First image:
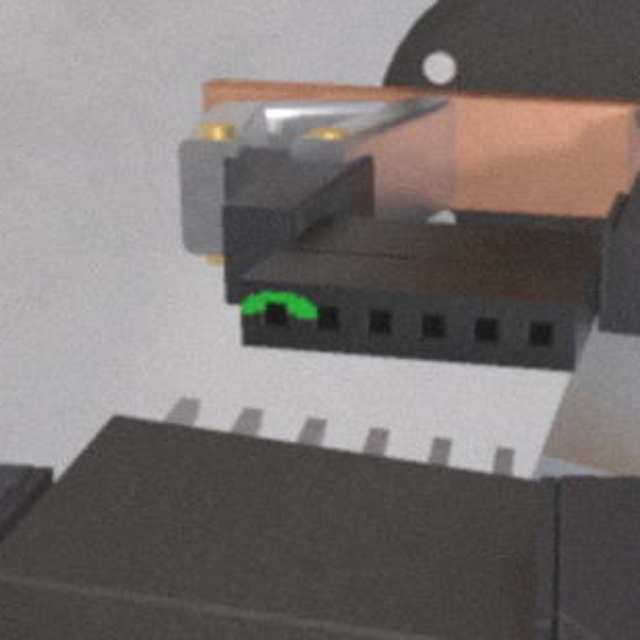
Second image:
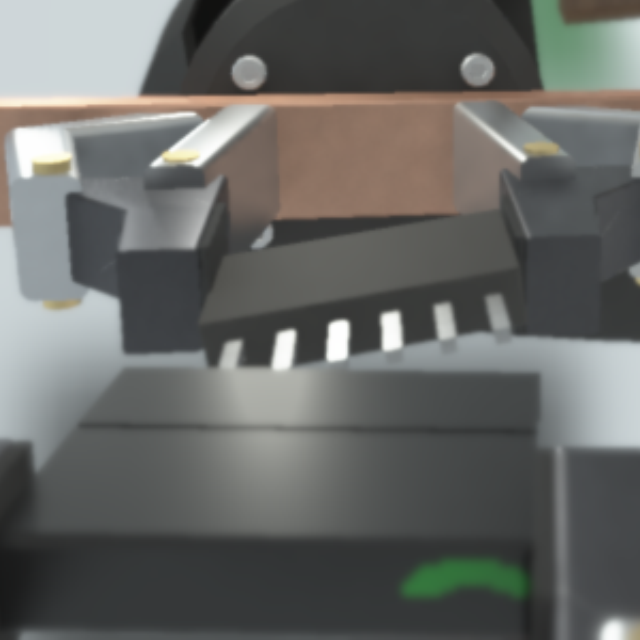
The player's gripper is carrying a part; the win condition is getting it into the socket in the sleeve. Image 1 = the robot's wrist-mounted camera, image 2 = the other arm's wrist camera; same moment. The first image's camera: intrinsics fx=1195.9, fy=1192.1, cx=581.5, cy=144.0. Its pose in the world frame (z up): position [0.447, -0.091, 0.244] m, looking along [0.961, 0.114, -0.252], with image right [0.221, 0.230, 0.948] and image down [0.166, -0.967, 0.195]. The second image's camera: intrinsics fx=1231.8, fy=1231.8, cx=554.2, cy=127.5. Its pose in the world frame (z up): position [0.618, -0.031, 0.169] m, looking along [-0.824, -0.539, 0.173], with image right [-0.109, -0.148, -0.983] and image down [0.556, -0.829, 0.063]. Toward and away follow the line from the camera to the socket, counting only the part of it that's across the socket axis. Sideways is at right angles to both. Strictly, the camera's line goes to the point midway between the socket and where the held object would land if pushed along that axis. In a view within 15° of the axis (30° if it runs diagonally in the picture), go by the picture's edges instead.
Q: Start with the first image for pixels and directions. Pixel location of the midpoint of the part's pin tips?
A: [347, 431]

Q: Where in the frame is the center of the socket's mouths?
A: [404, 325]

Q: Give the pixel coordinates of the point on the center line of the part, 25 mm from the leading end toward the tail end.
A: [272, 616]

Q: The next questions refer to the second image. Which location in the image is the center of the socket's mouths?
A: [333, 409]

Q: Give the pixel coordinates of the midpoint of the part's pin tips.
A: [366, 360]

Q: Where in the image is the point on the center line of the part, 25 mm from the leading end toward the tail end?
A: [366, 269]

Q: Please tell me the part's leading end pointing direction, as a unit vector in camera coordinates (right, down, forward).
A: [0.15, 0.23, -0.96]

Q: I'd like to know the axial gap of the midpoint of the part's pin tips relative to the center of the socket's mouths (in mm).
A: 16.2 mm

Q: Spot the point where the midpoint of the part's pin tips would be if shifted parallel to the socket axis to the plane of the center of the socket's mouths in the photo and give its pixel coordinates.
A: [334, 445]

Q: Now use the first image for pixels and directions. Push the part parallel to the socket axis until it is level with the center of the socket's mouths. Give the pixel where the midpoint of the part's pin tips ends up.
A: [405, 356]

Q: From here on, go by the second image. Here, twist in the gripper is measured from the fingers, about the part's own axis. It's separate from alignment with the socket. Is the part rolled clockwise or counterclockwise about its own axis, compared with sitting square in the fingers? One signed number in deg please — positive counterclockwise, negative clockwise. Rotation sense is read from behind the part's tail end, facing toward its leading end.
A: -8

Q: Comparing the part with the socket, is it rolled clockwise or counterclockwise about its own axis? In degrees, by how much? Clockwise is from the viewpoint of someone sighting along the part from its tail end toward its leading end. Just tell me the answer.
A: clockwise, 8°

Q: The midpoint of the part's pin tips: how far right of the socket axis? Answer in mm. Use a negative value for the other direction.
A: 1.1

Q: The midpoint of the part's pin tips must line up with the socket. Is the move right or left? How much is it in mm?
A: left, 1.1 mm

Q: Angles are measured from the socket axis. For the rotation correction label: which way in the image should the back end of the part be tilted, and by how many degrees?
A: Right, 8°

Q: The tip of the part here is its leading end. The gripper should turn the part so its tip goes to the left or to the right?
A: So the tip goes to the left.

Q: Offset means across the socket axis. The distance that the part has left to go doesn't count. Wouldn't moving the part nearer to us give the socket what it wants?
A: Yes
